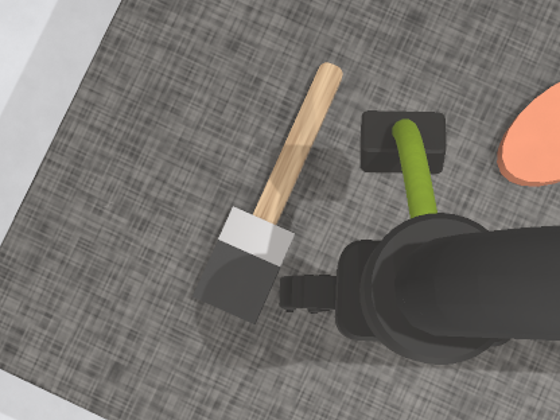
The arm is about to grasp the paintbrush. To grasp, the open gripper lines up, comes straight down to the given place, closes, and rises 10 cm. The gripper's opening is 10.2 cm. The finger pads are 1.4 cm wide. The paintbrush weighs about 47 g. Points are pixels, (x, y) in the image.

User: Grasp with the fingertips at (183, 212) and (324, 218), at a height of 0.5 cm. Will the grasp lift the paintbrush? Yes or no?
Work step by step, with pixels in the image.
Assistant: Way in: clear.
The fingers overlap it by 0.8 cm from their tips.
Width at the pads: 4.0 cm
Once gripped, the pads press on it about 15° from head-on.
Weight: about 47 g
Center of mass: (267, 215), 0.8 cm horizontally from the middle of where it's gripped
The pads can hold that.
Answer: Yes
